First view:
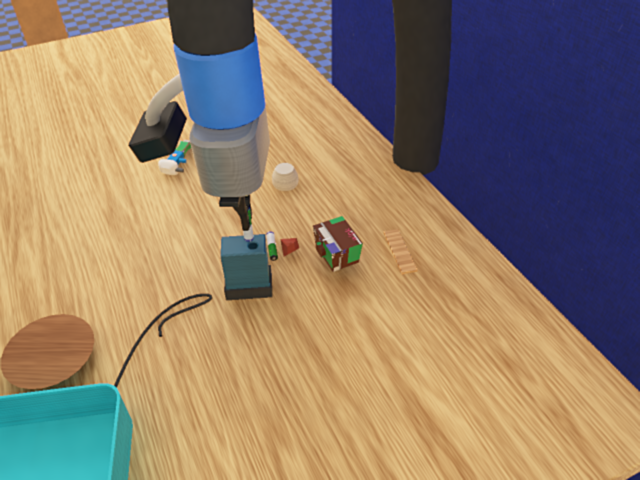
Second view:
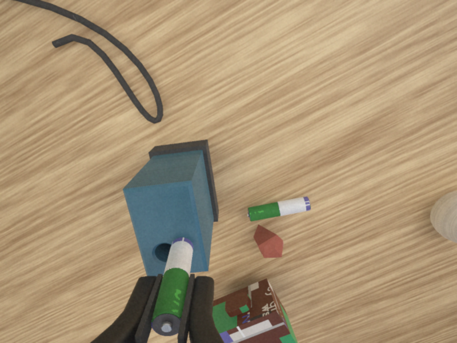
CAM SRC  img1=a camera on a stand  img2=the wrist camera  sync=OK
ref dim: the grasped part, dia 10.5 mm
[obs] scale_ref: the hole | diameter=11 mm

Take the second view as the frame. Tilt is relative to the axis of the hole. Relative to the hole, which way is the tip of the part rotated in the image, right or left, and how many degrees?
Left, 2 degrees
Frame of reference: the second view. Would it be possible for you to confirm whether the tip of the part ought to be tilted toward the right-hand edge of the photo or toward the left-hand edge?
It ought to be tilted toward the right-hand edge.
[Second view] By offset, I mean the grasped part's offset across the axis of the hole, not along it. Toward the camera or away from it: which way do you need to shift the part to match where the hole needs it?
Away
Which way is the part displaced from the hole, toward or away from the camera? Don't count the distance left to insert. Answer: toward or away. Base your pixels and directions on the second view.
toward
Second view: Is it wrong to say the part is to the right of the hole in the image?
No
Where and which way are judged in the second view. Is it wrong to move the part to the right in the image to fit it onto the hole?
Yes
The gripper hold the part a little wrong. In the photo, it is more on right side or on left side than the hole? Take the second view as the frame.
Right side
